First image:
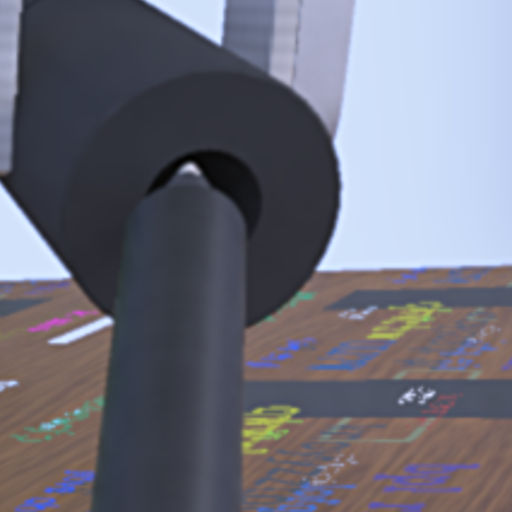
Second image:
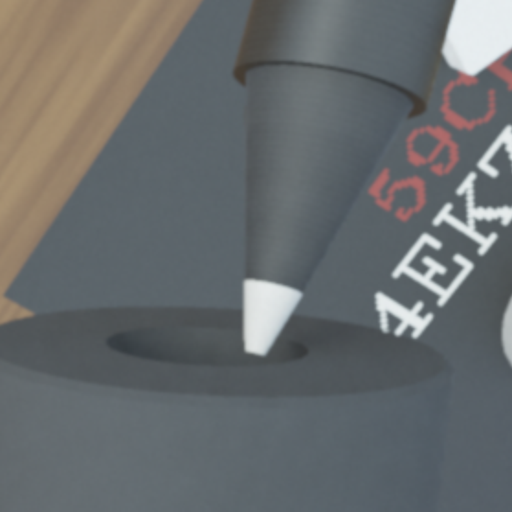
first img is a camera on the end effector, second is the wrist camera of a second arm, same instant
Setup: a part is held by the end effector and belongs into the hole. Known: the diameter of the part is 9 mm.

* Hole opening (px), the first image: (202, 208)
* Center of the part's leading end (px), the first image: (189, 169)
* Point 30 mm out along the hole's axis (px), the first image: (319, 314)
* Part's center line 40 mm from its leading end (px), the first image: (171, 422)
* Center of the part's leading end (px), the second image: (255, 353)
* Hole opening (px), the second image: (205, 345)
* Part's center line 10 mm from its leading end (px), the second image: (312, 147)
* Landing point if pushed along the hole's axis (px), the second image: (254, 359)
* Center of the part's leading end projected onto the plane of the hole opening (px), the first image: (188, 169)
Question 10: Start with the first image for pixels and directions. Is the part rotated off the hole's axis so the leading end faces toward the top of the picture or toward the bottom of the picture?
Up
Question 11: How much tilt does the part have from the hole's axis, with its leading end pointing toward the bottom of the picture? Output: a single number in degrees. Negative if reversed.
-12
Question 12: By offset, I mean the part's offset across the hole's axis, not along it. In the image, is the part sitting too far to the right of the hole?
No
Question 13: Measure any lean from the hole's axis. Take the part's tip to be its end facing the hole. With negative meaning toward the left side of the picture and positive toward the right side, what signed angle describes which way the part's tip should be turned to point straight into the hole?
-15°
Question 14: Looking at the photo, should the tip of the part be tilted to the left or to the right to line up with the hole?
To the left.
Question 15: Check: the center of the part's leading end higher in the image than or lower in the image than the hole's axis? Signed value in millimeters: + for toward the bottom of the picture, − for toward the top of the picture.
-3
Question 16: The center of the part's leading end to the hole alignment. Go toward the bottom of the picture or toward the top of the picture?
Down
